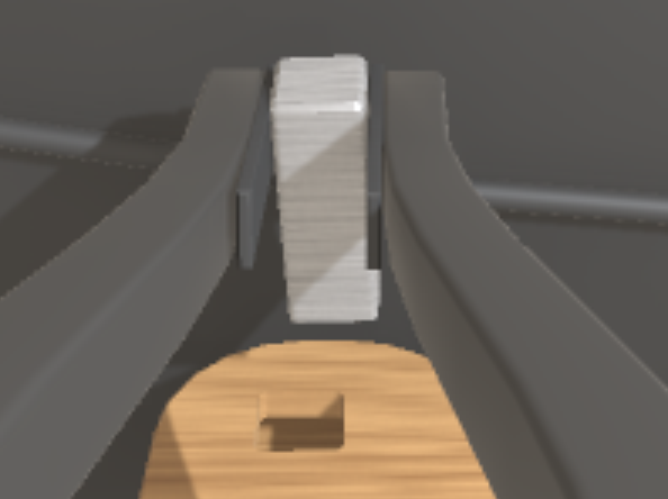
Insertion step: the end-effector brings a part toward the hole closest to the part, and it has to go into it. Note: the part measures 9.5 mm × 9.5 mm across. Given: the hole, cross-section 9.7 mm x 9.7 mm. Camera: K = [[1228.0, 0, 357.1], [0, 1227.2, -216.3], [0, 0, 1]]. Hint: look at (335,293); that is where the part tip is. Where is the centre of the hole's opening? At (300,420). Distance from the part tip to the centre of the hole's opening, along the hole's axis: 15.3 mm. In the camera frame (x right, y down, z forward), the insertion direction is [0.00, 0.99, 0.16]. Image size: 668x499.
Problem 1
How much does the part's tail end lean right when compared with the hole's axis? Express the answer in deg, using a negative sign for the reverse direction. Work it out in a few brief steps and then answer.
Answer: Tip at (335,293)
20 mm back along its center line: (323,140)
If it were straight, that would be at (334,121)
The difference has a component of 11.6 px left
At about 9.48 px/mm, that's 11.6 / 9.48 = 1.2 mm
Its tail end leans asin(1.2 / 20) = 3° that way, so its tip points right
Answer: -3
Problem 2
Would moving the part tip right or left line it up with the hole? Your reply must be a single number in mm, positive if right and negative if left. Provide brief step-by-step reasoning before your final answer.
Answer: Tip at (335,293), hole at (300,420)
Gap along the axis ≈ 15.3 mm
Pushed straight in, it lands at (336,419)
Its miss has a component of 36.7 px right
Scale that way ≈ 8.97 px/mm
Offset = 36.7 / 8.97 = 4.1 mm
Answer: -4.1
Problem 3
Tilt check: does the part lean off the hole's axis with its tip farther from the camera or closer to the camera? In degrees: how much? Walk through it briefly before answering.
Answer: If it were straight, the part would be seen about 58° from end-on
It's seen about 48° from end-on
Its tail end leans 58 - 48 = 10° closer to the camera, so its tip points farther from the camera
Answer: 10° farther
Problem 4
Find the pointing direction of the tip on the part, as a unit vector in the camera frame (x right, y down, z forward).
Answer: [0.06, 0.94, 0.34]
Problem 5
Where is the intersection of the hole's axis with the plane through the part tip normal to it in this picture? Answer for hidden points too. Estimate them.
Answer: (298,294)
